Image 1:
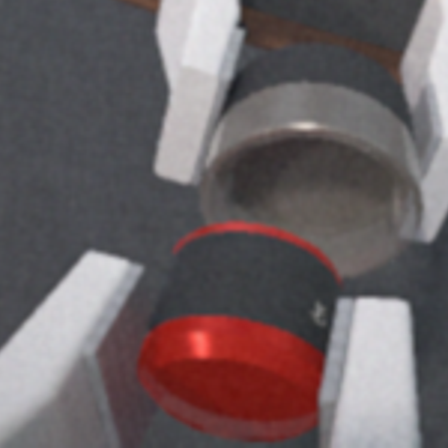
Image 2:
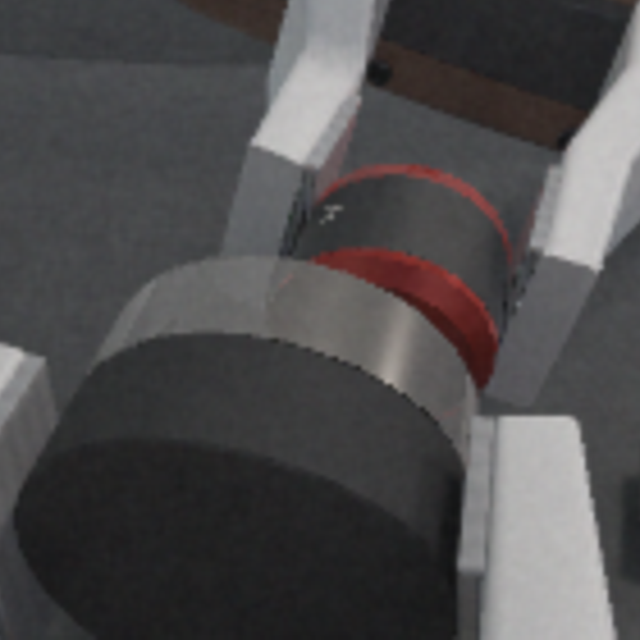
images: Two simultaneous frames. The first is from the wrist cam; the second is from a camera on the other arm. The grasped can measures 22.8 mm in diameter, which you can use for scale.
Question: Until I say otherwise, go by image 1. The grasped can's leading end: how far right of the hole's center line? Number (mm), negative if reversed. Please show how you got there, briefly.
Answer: Leading end at [257, 271], hole at [310, 211]
Gap along the axis ≈ 11.4 mm
Pushed straight in, it lands at [264, 218]
Its miss has a component of 45.4 px left
Scale that way ≈ 6.93 px/mm
Offset = 45.4 / 6.93 = 6.6 mm
=> -6.6
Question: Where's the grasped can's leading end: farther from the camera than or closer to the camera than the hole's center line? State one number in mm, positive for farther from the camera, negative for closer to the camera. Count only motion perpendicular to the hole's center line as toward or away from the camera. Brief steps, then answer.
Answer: Image 1: leading end at [257, 271], hole at [310, 211]
Image 2: leading end at [376, 358], hole at [290, 396]
Let g be the gap along the axis, d the offset away from image 1's camera, and s the offset to the right in image 1
s ≈ -6.5 mm
In image 1 it looks 9.4 mm out along the axis: 0.67 g + 0.74 d + 0.03 s = 9.4
In image 2 it looks 6.3 mm out along the axis: 0.69 g - 0.72 d - 0.06 s = 6.3
Solving: g = 11.4 mm, d = 2.7 mm
=> 2.7
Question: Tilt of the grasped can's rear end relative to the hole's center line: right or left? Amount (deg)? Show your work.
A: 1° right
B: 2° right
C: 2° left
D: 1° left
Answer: Leading end at [257, 271]
20 mm back along its center line: [236, 384]
If it were straight, that would be at [242, 385]
The difference has a component of 6.8 px left
At about 8.86 px/mm, that's 6.8 / 8.86 = 0.8 mm
Its rear end leans asin(0.8 / 20) = 2° that way, so its leading end points right
=> C
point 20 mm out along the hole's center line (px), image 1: [305, 311]
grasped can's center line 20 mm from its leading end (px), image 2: [406, 251]
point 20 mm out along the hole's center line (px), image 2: [328, 274]
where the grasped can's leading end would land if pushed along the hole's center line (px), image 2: [359, 432]
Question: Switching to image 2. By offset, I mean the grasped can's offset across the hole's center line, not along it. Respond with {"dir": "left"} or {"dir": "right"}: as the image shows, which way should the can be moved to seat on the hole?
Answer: {"dir": "left"}
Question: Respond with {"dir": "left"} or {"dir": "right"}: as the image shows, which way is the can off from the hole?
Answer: {"dir": "right"}
